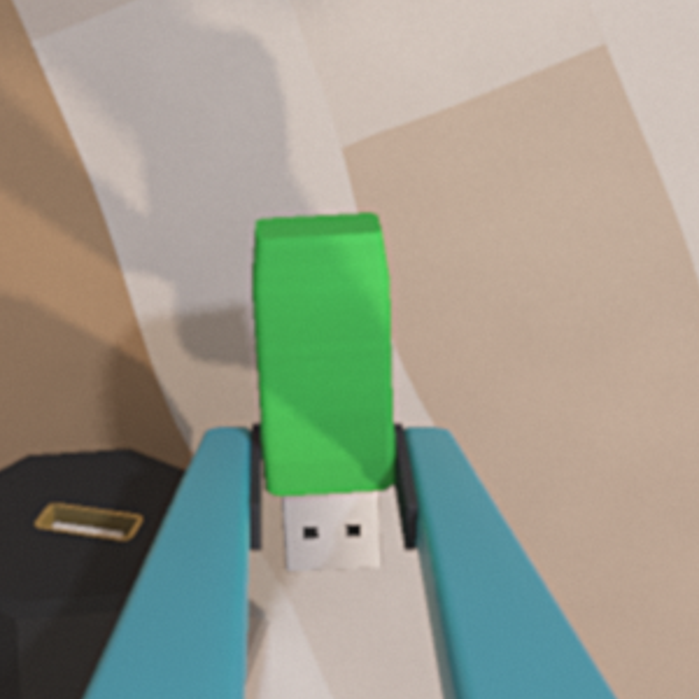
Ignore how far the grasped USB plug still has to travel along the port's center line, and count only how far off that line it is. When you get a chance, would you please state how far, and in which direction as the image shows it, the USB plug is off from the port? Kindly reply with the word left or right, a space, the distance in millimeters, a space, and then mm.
right 31.9 mm
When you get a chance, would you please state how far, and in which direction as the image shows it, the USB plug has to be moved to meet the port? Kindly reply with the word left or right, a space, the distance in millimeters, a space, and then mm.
left 31.9 mm
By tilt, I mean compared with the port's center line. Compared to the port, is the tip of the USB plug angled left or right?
Right.
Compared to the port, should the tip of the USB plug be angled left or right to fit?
Left.
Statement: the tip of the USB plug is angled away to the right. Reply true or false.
true
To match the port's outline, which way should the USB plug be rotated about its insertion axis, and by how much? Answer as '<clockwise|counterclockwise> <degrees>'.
clockwise 13
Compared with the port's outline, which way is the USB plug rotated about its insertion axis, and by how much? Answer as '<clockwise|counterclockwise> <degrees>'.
counterclockwise 13
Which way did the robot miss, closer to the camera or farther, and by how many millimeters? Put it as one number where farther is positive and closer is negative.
-10.6 mm
